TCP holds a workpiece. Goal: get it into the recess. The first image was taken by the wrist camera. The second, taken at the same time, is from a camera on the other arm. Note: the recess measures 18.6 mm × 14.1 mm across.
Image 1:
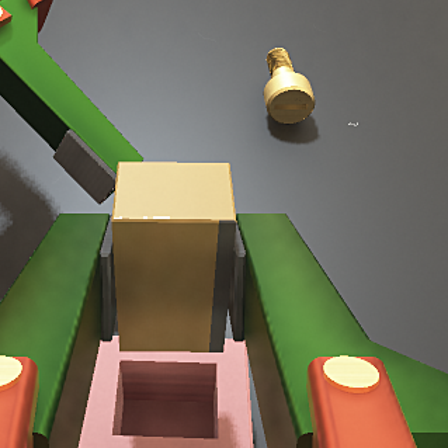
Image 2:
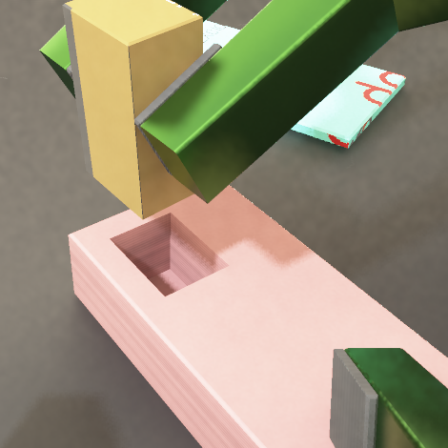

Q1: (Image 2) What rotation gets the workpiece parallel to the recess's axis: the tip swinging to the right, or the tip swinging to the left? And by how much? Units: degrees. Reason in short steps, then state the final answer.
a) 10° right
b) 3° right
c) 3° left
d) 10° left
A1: Tip at (144, 180)
30 mm back along its center line: (130, 11)
If it were straight, that would be at (140, 8)
The difference has a component of 10.3 px to the left
At about 7.1 px/mm, that's 10.3 / 7.1 = 1.5 mm
Its top leans asin(1.5 / 30) = 3° that way, so its tip points to the right
So: c
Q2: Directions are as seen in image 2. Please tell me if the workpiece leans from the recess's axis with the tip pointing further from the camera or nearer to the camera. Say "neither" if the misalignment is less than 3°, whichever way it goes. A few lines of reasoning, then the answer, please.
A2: Tip at (144, 180)
30 mm back along its center line: (130, 11)
If it were straight, that would be at (140, 8)
The difference has a component of 1.7 px nearer to the camera
At about 2.95 px/mm, that's 1.7 / 2.95 = 0.6 mm
Its top leans asin(0.6 / 30) = 1° that way, so its tip points further from the camera
So: neither
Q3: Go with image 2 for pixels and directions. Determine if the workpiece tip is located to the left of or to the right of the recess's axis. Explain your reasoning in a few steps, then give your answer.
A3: Tip at (144, 180), recess at (168, 251)
Gap along the axis ≈ 17.7 mm
Pushed straight in, it lands at (145, 258)
Its miss has a component of 22.4 px to the left
Scale that way ≈ 5.44 px/mm
Offset = 22.4 / 5.44 = 4.1 mm
So: Left
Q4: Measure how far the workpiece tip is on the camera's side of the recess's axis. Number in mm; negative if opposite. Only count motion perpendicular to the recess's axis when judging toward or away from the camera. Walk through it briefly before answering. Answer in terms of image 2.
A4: Image 2: tip at (144, 180), recess at (168, 251)
Image 1: tip at (171, 320), recess at (166, 397)
Let g be the gap along the axis, d the offset away from image 2's camera, and s the offset to the right in image 2
s ≈ -4.1 mm
In image 2 it looks 11.9 mm out along the axis: 0.75 g + 0.67 d + 0.01 s = 11.9
In image 1 it looks 12.0 mm out along the axis: 0.45 g - 0.53 d - 0.71 s = 12.0
Solving: g = 17.8 mm, d = -2.1 mm
So: +2.1
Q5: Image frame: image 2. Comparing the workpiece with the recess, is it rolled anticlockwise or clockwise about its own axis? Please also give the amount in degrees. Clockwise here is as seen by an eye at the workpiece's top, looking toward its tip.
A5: 2° anticlockwise
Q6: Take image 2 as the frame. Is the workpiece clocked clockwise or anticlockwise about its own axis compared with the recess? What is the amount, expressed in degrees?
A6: 2° anticlockwise
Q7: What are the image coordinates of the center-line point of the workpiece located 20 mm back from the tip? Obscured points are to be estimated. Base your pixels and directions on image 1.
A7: (173, 239)
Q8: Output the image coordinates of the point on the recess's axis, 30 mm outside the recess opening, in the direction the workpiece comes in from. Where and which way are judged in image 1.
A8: (165, 299)
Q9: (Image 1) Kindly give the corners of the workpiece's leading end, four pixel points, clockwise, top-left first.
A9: (124, 290), (218, 291), (223, 353), (119, 352)
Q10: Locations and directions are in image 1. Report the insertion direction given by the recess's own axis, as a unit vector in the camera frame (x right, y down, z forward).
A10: [0.00, 0.78, 0.62]
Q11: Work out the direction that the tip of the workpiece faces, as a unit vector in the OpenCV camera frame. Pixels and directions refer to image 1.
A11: [-0.01, 0.81, 0.58]
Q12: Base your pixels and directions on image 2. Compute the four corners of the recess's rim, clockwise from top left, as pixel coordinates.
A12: (109, 238), (170, 212), (229, 265), (165, 296)
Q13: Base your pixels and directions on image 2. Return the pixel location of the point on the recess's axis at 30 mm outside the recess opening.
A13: (169, 110)
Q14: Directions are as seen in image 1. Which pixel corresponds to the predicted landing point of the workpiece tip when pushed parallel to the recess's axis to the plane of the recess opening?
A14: (171, 374)
